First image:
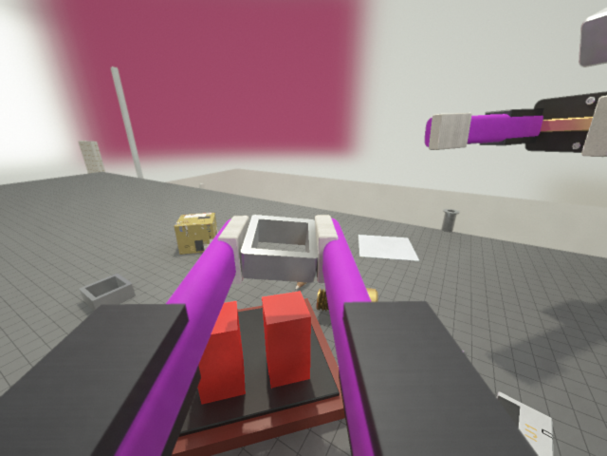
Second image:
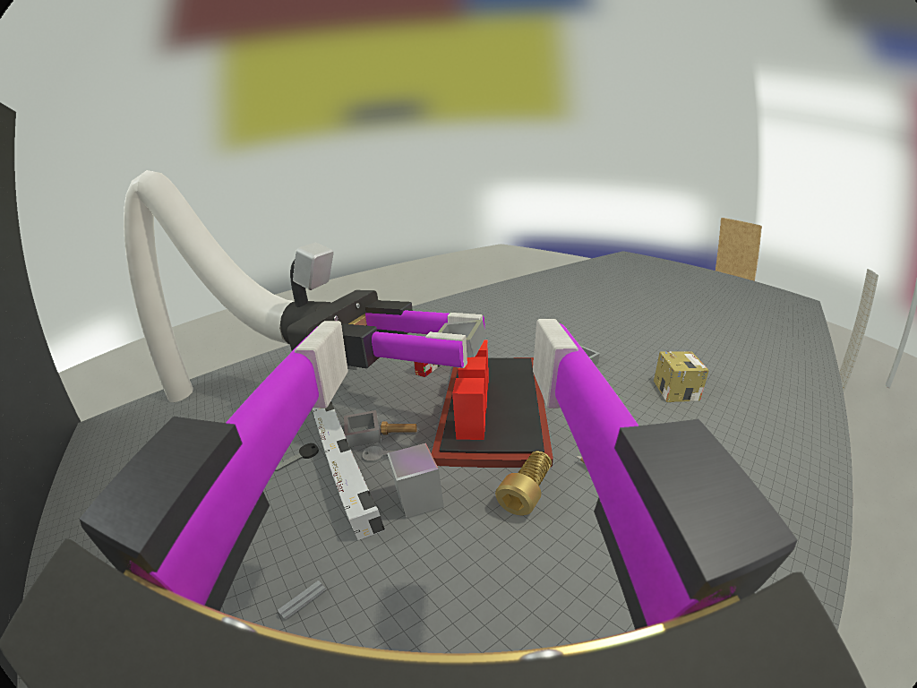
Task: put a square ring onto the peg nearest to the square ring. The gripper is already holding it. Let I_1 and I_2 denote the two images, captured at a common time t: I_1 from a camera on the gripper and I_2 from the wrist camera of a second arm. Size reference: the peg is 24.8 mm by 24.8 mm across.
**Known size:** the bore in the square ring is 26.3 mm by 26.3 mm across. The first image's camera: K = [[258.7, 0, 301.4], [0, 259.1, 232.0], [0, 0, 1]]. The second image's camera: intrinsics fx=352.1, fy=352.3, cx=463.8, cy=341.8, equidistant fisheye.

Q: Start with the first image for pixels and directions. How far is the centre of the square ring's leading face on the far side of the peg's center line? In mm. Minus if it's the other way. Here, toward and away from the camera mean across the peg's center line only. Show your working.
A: The first image: bottom at [280, 258], peg at [285, 306]
The second image: bottom at [461, 347], peg at [468, 385]
Let g be the gap along the axis, d the offset away from the first image's camera, and s the offset to the right in the first image
s ≈ -1.6 mm
In the first image it looks 24.1 mm out along the axis: 0.78 g + 0.62 d = 24.1
In the second image it looks -4.2 mm across the axis (right is positive): 0.96 d - 0.27 s = -4.2
Solving: g = 34.7 mm, d = -4.8 mm
=> -4.8

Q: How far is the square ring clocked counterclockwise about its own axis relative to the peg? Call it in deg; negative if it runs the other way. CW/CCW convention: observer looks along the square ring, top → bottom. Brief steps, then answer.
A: Across its bottom, its midline runs from [247, 255] to [312, 260]
Matched to the peg, that would run from [247, 260] to [311, 255]
So it's rolled about 14° clockwise
=> -14

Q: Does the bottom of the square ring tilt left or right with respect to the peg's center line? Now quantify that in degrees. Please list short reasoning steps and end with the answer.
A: Bottom at [280, 258]
10 mm back along its center line: [281, 242]
If it were straight, that would be at [279, 240]
The difference has a component of 1.6 px right
At about 1.99 px/mm, that's 1.6 / 1.99 = 0.8 mm
Its top leans asin(0.8 / 10) = 5° that way, so its bottom points left
=> 5° left

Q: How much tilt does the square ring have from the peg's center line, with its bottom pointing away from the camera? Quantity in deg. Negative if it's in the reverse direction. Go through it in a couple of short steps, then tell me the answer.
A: If it were straight, the square ring would be seen about 62° from end-on
It's seen about 51° from end-on
Its top leans 62 - 51 = 11° towards the camera, so its bottom points away from the camera
=> 11
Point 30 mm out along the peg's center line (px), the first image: [283, 261]
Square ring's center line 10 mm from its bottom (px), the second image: [458, 336]
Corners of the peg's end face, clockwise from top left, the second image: [455, 378], [484, 378], [482, 393], [452, 393]
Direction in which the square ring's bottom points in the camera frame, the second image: [0.25, 0.87, 0.43]
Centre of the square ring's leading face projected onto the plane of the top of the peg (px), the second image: [463, 384]
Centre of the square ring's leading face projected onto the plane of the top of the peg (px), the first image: [282, 311]
